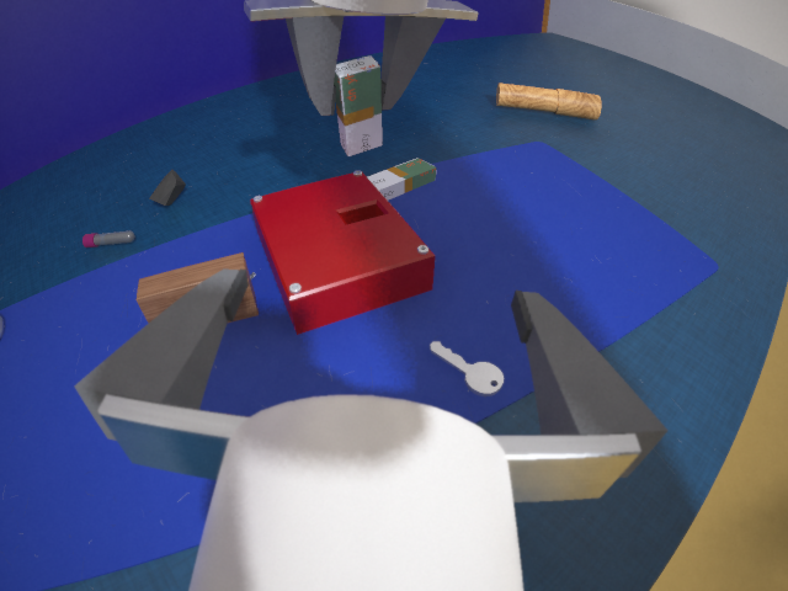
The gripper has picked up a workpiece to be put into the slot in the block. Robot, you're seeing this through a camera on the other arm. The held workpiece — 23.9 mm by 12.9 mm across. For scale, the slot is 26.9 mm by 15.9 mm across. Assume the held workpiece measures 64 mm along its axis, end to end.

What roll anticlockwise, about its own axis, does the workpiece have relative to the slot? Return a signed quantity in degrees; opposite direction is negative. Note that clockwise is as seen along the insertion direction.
0.0
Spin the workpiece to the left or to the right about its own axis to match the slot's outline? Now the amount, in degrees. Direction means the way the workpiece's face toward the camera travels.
0.0°
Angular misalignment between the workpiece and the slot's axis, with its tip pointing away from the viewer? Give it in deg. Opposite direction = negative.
+19.6
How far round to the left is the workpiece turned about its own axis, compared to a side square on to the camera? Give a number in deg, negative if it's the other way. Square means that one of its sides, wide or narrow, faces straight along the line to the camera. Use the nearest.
-19.7
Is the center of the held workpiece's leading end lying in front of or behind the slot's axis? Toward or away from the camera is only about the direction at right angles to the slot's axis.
Behind
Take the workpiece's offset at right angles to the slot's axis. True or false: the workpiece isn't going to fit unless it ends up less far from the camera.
True
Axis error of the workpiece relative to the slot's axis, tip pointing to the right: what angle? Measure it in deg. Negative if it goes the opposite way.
+1.3
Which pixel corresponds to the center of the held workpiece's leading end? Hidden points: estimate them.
(361, 145)
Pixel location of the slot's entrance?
(362, 211)
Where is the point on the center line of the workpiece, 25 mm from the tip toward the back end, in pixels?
(359, 116)
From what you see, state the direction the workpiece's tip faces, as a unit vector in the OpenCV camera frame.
[0.01, 0.43, 0.90]
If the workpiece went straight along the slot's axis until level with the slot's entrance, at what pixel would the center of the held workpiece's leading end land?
(364, 197)
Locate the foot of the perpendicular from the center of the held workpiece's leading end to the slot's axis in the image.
(359, 157)
